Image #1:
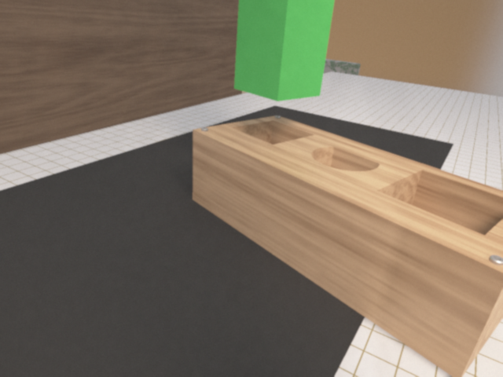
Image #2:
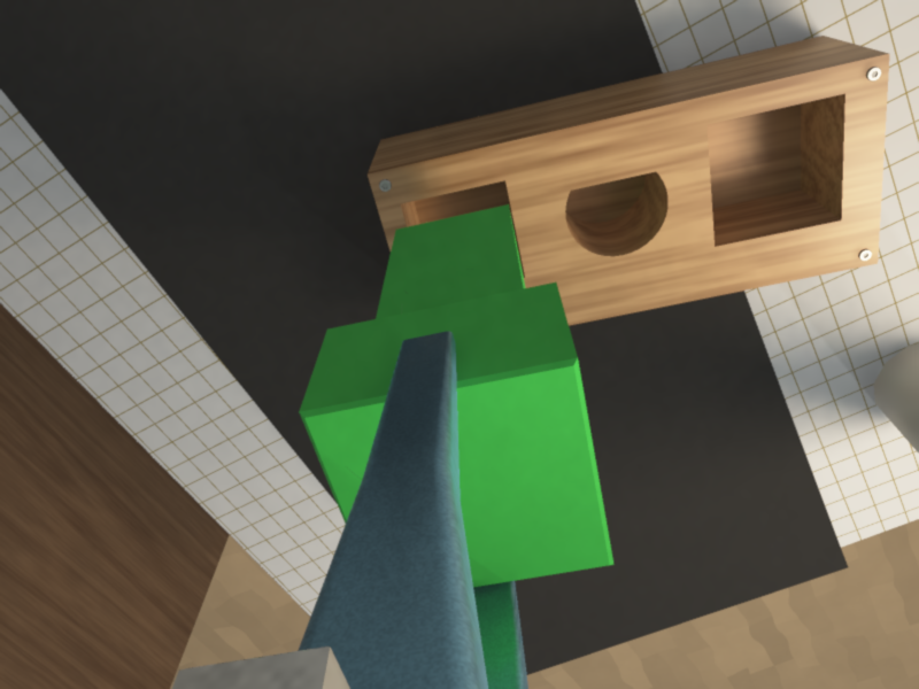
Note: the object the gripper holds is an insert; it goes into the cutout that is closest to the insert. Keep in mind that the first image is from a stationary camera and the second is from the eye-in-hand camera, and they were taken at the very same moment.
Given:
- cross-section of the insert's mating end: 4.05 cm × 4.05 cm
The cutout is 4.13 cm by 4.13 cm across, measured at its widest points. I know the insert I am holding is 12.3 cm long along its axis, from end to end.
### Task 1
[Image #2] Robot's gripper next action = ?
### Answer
It's lined up and straight, so slide it straight in.
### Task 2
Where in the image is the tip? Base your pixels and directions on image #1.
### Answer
(276, 92)
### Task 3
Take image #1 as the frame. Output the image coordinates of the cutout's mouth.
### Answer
(273, 131)
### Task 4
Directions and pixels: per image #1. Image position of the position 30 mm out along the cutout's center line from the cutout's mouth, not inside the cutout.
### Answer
(277, 87)
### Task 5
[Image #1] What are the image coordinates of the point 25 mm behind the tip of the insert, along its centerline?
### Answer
(281, 52)
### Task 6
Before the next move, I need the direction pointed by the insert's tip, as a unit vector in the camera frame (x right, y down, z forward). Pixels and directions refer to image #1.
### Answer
[-0.07, 0.90, 0.43]
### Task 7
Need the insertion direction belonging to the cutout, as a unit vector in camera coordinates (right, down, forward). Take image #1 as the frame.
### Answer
[-0.07, 0.90, 0.43]
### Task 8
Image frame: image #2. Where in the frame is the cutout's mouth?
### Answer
(464, 241)
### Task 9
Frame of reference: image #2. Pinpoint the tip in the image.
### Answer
(464, 269)
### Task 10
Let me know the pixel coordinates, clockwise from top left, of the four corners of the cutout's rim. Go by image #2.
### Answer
(400, 204), (505, 180), (525, 277), (426, 298)
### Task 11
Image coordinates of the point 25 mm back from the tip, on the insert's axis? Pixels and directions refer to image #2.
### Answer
(464, 299)
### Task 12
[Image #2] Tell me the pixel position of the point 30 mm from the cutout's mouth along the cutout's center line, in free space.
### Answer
(464, 272)
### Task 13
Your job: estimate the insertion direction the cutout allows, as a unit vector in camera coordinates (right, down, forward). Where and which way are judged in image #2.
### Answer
[0.00, -0.49, 0.87]
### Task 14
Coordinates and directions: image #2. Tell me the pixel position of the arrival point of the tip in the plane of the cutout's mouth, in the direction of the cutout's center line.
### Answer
(464, 241)
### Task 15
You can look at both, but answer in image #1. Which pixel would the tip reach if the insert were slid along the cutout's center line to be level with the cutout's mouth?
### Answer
(273, 131)
